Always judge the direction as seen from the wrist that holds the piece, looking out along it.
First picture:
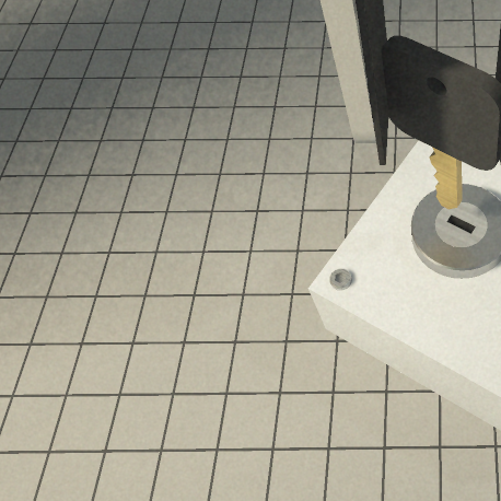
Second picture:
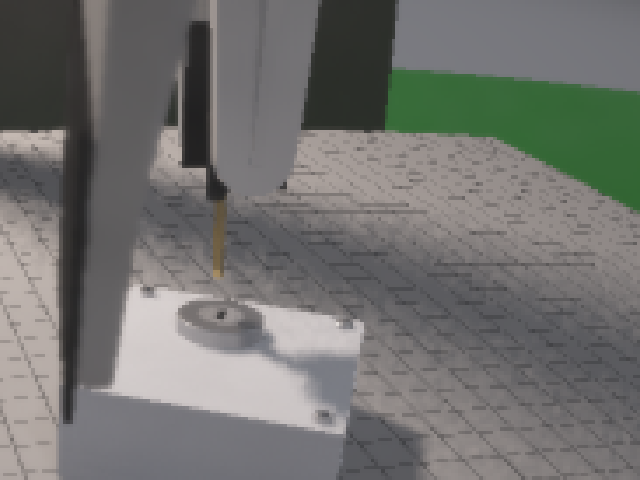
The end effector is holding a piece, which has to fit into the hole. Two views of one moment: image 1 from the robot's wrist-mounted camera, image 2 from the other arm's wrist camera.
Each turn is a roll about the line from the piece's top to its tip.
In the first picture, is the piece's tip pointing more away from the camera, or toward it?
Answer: Away

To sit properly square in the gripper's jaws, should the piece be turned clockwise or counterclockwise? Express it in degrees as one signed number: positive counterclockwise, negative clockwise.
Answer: 31
